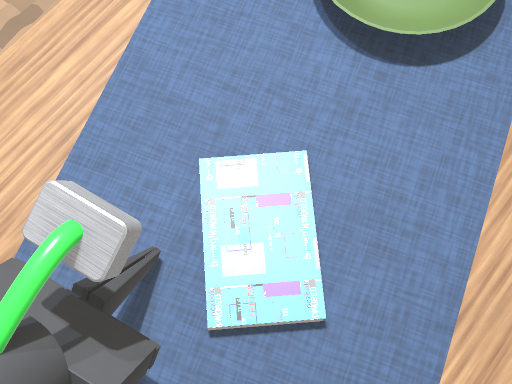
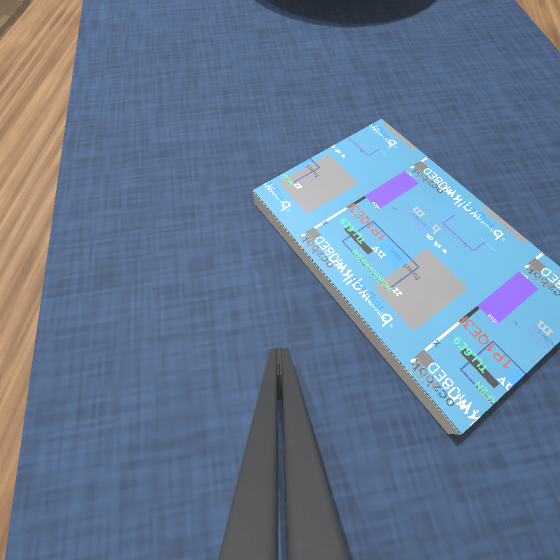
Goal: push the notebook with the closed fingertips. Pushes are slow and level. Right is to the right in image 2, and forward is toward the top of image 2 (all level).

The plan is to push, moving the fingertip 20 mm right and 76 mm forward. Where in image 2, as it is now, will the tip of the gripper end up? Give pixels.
(318, 211)

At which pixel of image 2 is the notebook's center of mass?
(408, 247)

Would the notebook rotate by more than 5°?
Yes

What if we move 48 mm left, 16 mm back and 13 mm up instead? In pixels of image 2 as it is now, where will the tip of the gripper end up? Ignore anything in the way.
(148, 395)
